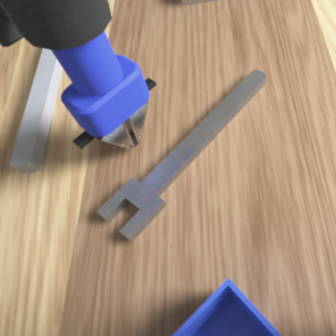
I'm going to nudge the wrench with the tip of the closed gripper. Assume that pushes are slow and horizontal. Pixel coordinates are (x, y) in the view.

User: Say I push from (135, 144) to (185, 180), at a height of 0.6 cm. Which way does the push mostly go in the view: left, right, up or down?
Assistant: right

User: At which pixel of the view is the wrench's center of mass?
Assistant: (191, 147)

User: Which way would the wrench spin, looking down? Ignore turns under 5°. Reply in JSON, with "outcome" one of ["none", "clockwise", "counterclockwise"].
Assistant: {"outcome": "counterclockwise"}
